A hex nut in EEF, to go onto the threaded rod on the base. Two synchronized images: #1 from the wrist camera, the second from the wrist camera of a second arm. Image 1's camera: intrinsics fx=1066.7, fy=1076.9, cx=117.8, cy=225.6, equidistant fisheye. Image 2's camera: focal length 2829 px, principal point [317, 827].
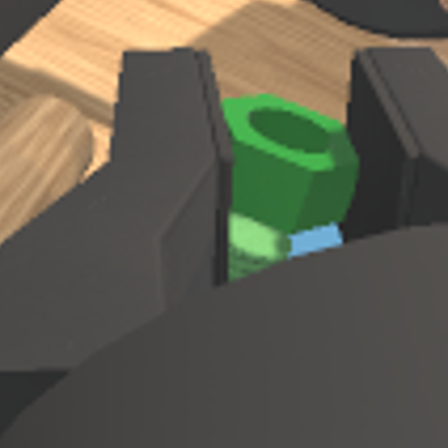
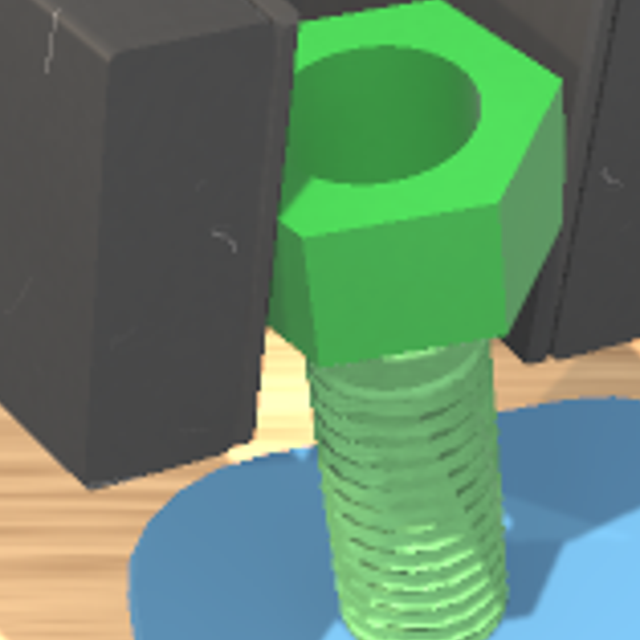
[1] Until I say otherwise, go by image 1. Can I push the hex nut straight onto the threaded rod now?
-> Yes. It's lined up and straight, so guide it straight on.

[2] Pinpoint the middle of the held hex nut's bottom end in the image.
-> [268, 193]

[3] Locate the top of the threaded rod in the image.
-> [254, 232]

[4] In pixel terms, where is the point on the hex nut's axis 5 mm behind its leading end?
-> [281, 156]

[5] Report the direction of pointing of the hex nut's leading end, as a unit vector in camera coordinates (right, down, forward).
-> [-0.24, 0.83, 0.51]

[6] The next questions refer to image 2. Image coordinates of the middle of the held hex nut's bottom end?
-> [387, 250]

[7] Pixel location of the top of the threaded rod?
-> [395, 329]

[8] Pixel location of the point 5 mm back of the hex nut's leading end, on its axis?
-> [378, 171]

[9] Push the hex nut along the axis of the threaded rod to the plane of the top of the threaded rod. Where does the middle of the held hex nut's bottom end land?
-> [395, 330]

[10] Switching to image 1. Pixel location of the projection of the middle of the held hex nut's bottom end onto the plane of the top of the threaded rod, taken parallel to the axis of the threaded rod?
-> [254, 231]
